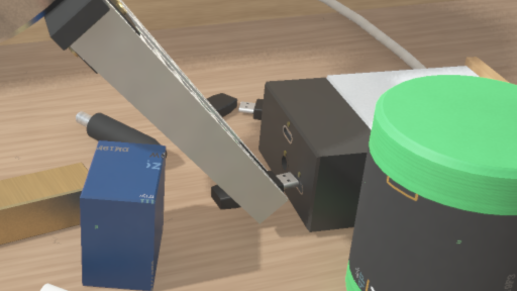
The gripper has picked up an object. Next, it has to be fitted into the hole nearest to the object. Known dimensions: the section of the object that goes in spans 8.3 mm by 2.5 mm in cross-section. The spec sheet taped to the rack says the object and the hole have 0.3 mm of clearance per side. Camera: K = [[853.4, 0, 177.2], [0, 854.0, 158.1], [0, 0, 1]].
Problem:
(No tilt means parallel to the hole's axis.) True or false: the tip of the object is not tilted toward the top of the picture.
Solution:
False
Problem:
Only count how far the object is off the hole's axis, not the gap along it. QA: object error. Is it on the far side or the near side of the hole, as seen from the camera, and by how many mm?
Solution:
Far side, 2 mm
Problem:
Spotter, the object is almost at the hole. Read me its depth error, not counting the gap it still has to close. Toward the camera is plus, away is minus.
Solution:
-2 mm
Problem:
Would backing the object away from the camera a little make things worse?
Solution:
Yes
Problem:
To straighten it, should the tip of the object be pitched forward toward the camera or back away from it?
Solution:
The tip should be pitched forward toward the camera.
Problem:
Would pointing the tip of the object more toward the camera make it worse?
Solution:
No
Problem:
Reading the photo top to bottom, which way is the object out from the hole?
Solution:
Toward the top
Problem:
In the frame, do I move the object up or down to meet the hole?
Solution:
down
